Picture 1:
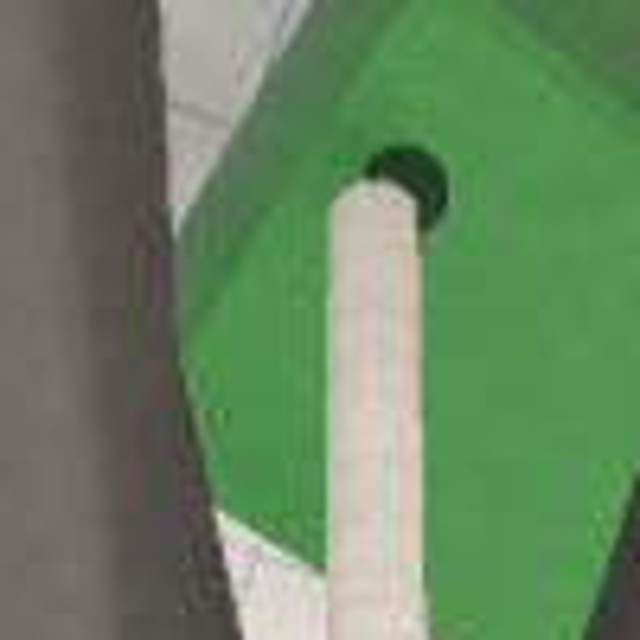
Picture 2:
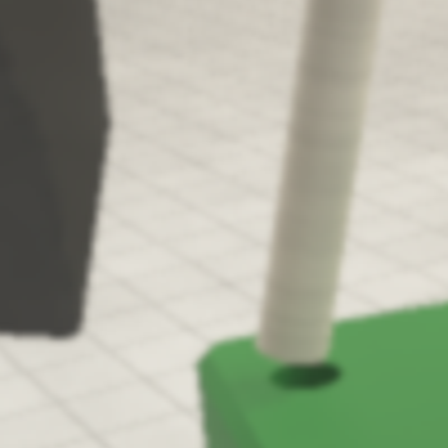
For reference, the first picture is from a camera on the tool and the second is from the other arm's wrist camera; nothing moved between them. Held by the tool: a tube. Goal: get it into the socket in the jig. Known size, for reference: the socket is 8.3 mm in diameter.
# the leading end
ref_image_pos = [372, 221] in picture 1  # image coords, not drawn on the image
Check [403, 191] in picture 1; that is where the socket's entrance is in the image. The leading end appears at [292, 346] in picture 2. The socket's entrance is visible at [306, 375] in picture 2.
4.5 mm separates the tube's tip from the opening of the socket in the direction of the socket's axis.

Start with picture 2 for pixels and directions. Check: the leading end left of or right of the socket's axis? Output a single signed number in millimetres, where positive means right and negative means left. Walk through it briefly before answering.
Leading end at [292, 346], socket at [306, 375]
Gap along the axis ≈ 4.5 mm
Pushed straight in, it lands at [295, 384]
Its miss has a component of 11.7 px left
Scale that way ≈ 8.98 px/mm
Offset = 11.7 / 8.98 = 1.3 mm
Answer: -1.3

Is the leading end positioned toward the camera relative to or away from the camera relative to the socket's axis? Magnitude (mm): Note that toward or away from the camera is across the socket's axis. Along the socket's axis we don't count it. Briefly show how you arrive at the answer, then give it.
Picture 2: leading end at [292, 346], socket at [306, 375]
Picture 1: leading end at [372, 221], socket at [403, 191]
Let g be the gap along the axis, d the offset away from picture 2's camera, and s the offset to the right in picture 2
s ≈ -1.3 mm
In picture 2 it looks 3.3 mm out along the axis: 0.92 g + 0.4 d = 3.3
In picture 1 it looks 2.6 mm out along the axis: 0.42 g - 0.7 d + 0.58 s = 2.6
Solving: g = 4.5 mm, d = -2.1 mm
Answer: toward, 2.1 mm

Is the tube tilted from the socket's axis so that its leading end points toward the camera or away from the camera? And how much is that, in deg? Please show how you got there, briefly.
If it were straight, the tube would be seen about 68° from end-on
It's seen about 63° from end-on
Its back end leans 68 - 63 = 5° toward the camera, so its leading end points away from the camera
Answer: away, 5°

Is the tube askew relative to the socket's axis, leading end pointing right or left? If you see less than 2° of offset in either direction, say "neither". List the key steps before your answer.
Leading end at [292, 346]
30 mm back along its center line: [330, 89]
If it were straight, that would be at [269, 81]
The difference has a component of 60.6 px right
At about 9.62 px/mm, that's 60.6 / 9.62 = 6.3 mm
Its back end leans asin(6.3 / 30) = 12° that way, so its leading end points left
Answer: left
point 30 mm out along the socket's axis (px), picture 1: [378, 365]
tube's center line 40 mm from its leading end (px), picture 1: [374, 559]
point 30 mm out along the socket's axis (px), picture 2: [284, 116]
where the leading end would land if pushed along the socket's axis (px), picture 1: [376, 197]
